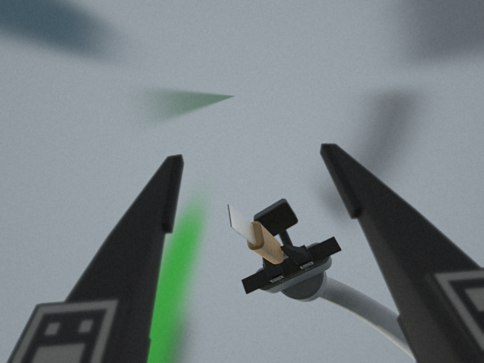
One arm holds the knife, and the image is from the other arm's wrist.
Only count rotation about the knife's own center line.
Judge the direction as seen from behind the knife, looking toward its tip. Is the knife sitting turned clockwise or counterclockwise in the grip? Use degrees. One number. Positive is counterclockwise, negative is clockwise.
+12
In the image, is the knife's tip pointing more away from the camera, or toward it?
toward
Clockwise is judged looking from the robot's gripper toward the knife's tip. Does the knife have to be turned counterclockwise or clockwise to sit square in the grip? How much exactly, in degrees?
clockwise, 12°
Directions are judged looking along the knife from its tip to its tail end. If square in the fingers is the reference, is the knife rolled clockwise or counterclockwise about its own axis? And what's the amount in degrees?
clockwise, 12°
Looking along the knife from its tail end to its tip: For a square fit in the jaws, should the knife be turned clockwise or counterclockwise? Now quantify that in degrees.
clockwise, 12°
